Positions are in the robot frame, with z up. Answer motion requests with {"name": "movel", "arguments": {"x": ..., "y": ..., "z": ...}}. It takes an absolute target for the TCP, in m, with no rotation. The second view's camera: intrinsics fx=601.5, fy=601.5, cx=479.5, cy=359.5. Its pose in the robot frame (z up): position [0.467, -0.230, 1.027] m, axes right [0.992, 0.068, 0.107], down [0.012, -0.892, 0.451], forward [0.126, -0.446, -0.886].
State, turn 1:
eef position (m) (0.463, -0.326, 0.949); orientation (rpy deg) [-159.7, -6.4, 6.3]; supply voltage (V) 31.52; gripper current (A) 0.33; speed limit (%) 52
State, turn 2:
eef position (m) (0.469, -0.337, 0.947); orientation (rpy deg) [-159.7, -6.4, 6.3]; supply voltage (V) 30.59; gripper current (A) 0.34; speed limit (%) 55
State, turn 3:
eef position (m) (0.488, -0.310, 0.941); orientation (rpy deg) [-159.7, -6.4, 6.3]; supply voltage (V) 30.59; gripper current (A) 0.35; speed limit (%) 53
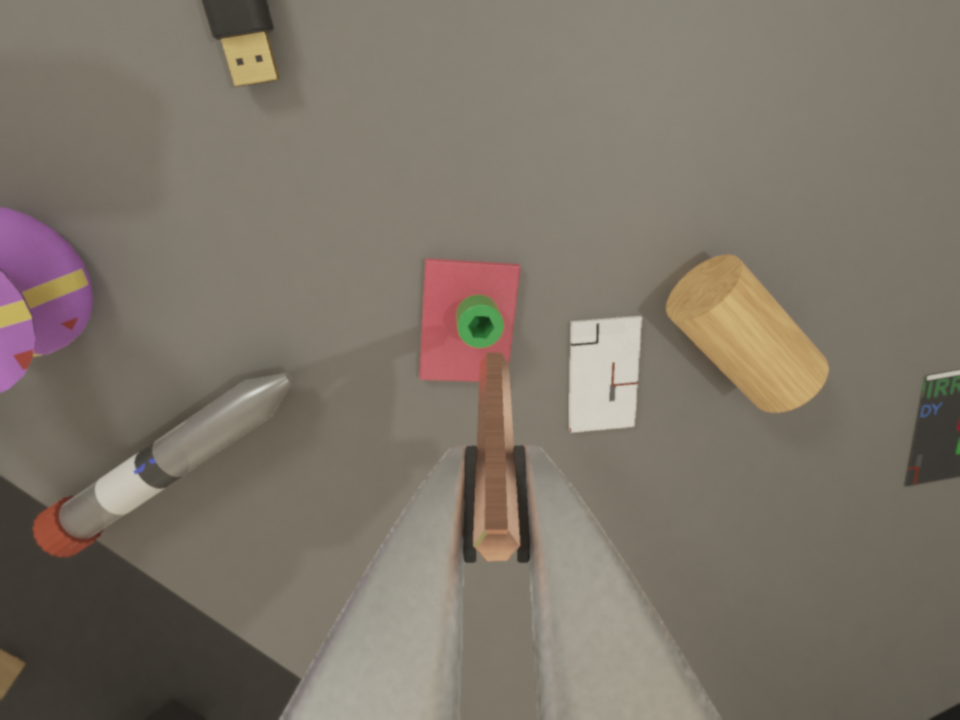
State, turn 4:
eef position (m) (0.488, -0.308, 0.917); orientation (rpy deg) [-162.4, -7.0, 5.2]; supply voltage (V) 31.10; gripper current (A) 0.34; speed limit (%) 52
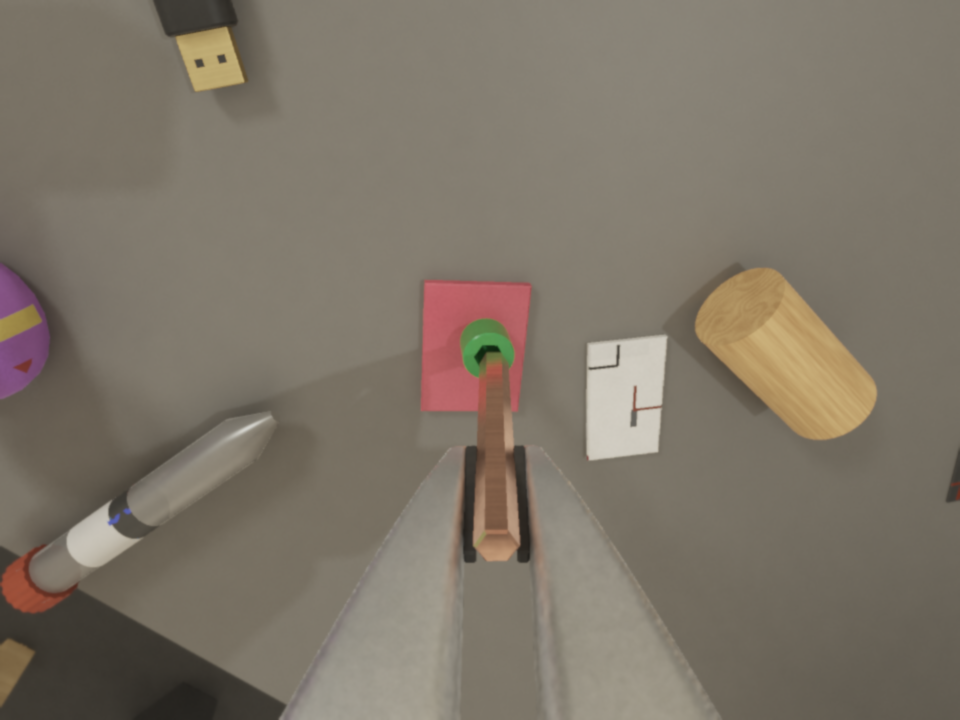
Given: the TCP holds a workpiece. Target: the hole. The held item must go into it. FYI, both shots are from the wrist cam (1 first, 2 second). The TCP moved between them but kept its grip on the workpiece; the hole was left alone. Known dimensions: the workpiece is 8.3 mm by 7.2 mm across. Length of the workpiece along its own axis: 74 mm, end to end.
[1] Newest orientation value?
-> [-162.4, -7.0, 5.2]

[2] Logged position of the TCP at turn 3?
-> (0.488, -0.310, 0.941)

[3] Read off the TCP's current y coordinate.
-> -0.308
